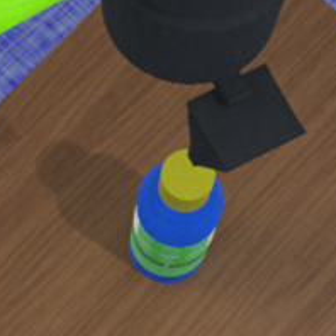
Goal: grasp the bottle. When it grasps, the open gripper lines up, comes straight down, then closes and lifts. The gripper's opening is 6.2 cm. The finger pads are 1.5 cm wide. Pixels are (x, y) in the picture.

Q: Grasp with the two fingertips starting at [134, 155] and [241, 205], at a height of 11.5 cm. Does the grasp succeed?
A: Yes
